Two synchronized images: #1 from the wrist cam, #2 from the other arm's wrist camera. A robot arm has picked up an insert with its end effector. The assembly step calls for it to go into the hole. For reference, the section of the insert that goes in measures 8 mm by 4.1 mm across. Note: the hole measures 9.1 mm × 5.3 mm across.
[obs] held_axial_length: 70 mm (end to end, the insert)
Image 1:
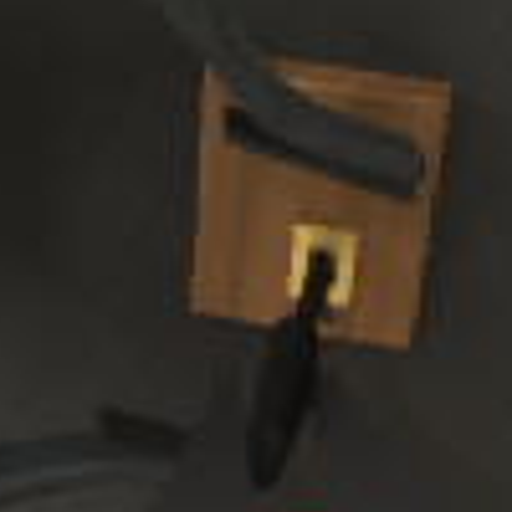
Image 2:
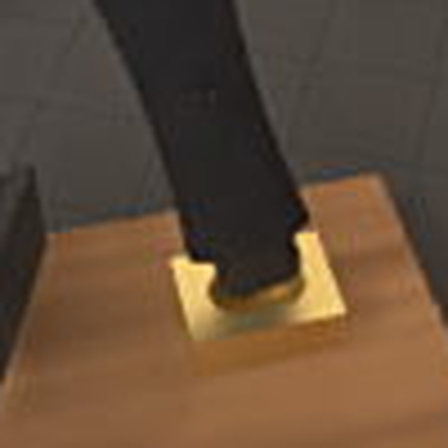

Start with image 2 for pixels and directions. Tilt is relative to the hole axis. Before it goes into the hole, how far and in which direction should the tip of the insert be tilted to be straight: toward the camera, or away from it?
2° toward the camera
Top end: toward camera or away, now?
toward
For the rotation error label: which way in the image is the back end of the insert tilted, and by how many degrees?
Left, 13°
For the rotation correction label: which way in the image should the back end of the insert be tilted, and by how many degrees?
Right, 13°
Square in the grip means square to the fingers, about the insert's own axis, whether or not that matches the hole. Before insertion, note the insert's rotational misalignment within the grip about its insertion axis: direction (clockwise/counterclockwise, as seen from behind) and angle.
Clockwise, 7°
